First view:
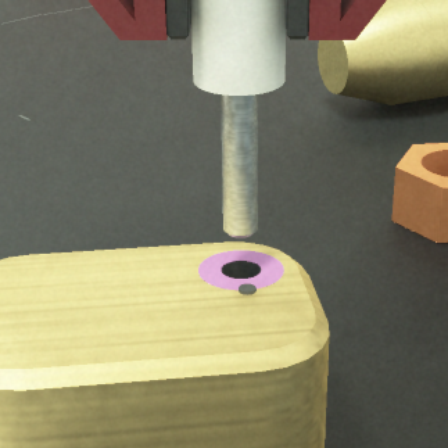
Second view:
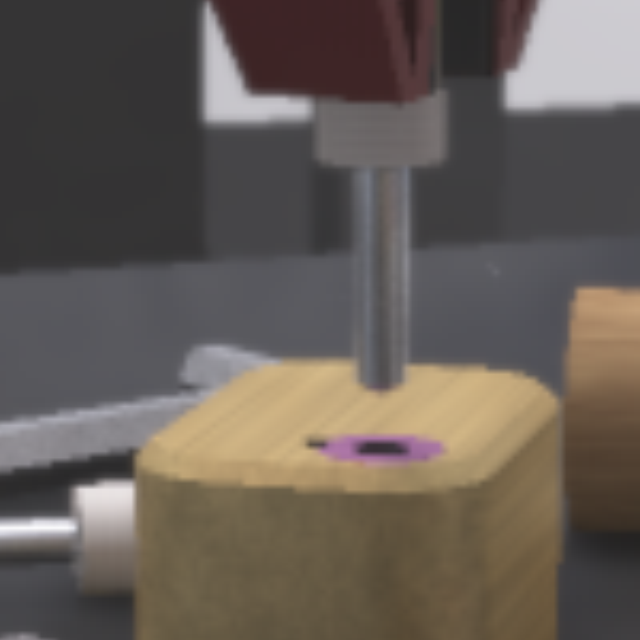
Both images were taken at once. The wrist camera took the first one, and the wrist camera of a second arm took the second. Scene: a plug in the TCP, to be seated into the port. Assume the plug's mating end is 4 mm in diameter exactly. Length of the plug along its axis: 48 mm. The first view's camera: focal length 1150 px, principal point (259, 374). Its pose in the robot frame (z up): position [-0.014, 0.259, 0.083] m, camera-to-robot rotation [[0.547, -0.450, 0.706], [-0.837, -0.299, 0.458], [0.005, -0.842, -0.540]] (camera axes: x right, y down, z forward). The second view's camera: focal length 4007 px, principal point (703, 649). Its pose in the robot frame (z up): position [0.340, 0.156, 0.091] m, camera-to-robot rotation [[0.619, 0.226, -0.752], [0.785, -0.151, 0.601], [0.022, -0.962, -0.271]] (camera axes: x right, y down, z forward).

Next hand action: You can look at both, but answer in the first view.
It's lined up and straight, so slide it straight in.
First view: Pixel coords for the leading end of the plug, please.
(240, 232)
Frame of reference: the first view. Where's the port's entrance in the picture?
(241, 269)
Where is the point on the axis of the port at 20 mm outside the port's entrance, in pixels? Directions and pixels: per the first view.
(240, 104)
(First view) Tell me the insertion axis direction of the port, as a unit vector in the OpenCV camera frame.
[0.00, 0.84, 0.54]
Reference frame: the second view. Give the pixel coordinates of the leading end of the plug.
(381, 388)
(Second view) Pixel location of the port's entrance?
(381, 449)
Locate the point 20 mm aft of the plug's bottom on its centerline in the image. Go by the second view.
(379, 132)
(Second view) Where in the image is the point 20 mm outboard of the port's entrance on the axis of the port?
(381, 195)
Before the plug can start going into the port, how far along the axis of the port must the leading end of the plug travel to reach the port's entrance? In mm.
5 mm
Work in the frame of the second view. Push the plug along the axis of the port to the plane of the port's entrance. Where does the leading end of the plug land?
(381, 448)
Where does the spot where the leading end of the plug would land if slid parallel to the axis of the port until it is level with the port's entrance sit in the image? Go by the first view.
(240, 269)
